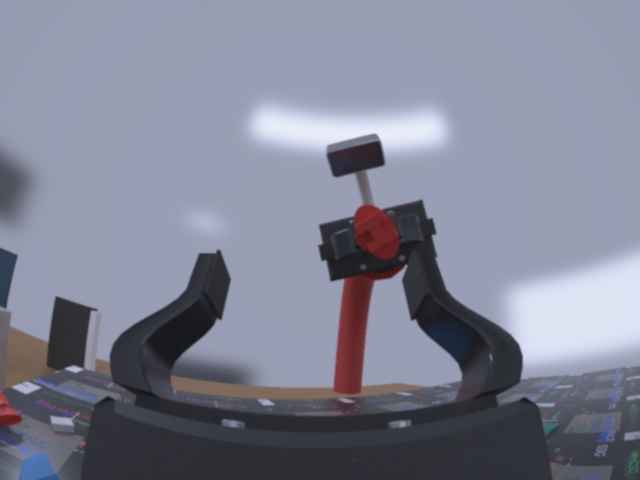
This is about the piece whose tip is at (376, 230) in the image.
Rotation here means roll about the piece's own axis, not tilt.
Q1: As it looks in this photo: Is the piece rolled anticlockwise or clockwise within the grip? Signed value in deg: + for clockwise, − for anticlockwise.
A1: -20
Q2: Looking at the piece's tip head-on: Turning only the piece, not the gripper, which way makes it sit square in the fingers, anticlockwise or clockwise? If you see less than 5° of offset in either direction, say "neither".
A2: clockwise
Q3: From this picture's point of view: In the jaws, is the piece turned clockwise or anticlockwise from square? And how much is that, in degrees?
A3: anticlockwise, 20°
